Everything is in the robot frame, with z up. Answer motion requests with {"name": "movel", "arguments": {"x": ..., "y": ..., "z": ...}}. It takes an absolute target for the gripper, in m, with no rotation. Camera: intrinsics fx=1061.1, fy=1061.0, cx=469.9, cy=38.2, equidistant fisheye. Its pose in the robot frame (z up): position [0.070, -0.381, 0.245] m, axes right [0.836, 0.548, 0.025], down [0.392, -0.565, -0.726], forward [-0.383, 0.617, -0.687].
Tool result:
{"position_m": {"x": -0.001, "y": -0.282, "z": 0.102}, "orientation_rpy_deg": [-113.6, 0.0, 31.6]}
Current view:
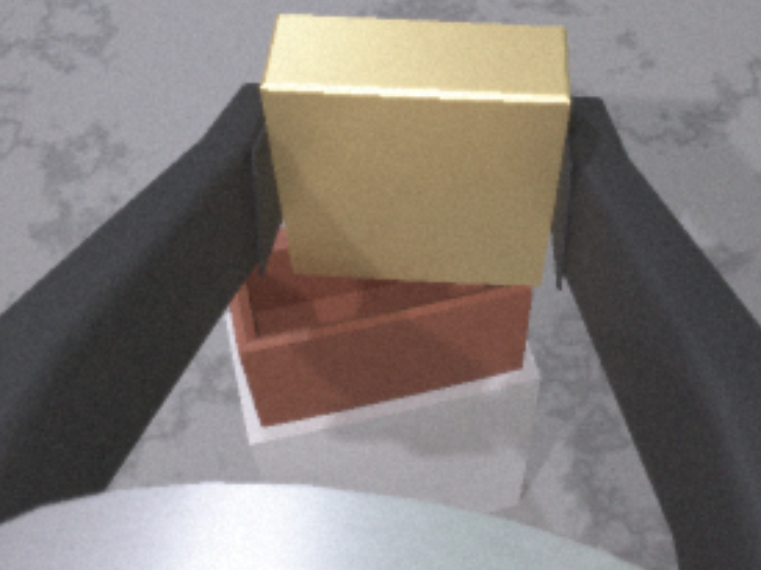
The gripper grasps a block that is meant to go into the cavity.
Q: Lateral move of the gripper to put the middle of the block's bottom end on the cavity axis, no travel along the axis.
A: {"name": "movel", "arguments": {"x": -0.009, "y": -0.288, "z": 0.102}}

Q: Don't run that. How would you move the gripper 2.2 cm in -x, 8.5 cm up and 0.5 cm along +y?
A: {"name": "movel", "arguments": {"x": -0.023, "y": -0.277, "z": 0.187}}
